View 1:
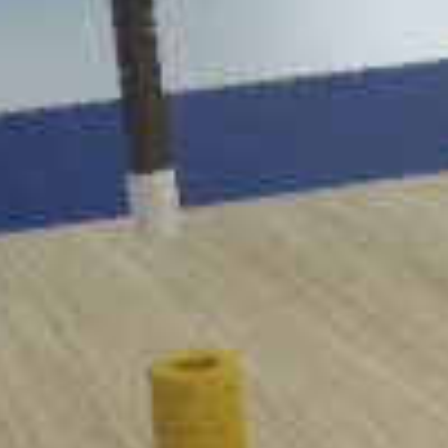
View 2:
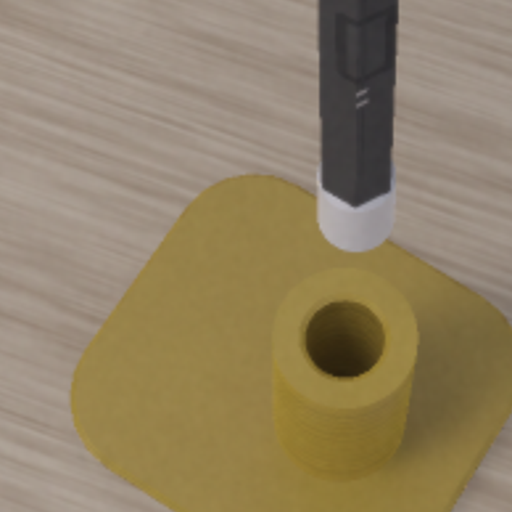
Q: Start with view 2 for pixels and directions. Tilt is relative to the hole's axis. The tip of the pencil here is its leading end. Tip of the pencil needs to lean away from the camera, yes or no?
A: Yes
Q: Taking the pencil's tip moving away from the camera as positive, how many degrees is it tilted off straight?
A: -2°
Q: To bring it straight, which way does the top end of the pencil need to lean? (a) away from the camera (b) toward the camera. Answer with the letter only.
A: b
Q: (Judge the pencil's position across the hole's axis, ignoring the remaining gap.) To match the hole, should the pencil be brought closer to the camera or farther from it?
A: Closer
